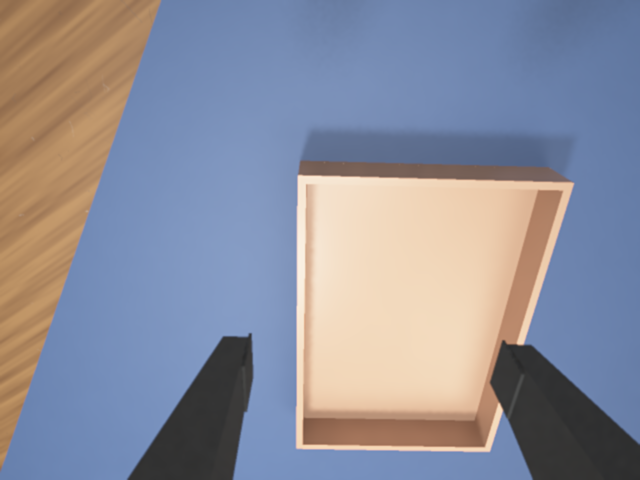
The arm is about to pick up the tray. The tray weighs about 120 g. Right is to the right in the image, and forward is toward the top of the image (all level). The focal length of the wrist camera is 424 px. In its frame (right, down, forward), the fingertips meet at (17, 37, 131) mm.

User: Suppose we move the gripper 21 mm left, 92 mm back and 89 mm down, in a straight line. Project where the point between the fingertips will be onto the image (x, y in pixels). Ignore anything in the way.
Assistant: (311, 371)

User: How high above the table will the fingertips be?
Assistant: 33 mm

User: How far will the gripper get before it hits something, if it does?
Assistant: All the way

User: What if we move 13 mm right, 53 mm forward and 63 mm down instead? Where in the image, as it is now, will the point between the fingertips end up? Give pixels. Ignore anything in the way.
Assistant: (397, 139)

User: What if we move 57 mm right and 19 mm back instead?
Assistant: (545, 402)
